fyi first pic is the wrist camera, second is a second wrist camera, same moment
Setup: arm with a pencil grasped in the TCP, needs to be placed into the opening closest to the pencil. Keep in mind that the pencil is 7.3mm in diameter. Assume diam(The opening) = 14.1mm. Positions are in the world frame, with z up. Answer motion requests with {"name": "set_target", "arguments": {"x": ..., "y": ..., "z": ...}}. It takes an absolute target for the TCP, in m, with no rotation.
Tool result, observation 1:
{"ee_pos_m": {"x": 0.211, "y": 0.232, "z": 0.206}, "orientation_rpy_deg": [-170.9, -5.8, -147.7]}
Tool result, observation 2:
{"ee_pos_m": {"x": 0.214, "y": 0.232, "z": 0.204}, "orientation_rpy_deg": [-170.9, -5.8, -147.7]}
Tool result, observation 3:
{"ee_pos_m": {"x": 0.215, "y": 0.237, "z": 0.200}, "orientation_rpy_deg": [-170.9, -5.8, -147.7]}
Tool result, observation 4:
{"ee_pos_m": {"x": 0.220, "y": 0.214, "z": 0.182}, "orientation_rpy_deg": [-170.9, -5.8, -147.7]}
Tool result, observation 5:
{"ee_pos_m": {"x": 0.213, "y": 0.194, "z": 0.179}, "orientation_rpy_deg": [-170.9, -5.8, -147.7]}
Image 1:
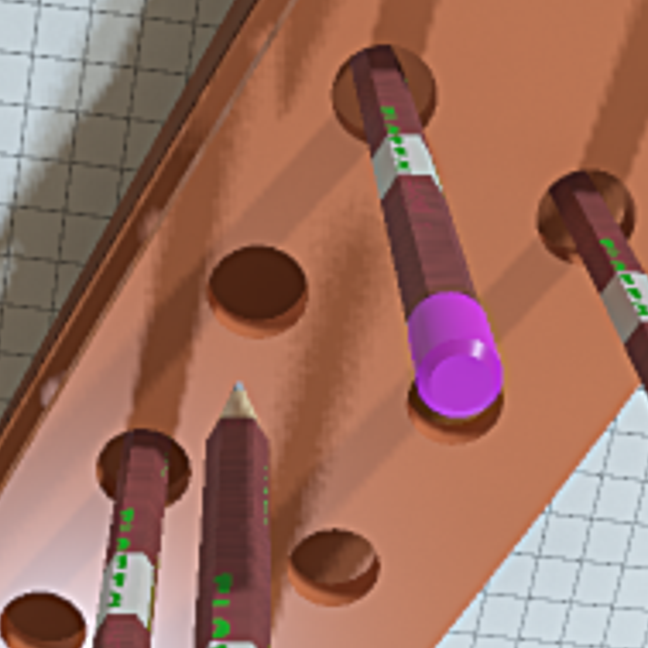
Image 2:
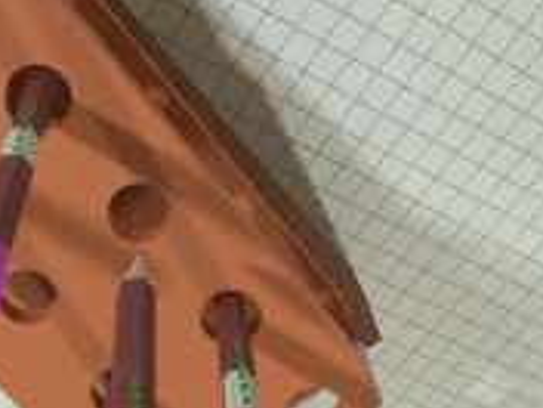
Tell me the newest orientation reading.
[-170.9, -5.8, -147.7]

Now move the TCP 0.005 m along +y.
{"name": "set_target", "arguments": {"x": 0.213, "y": 0.199, "z": 0.179}}
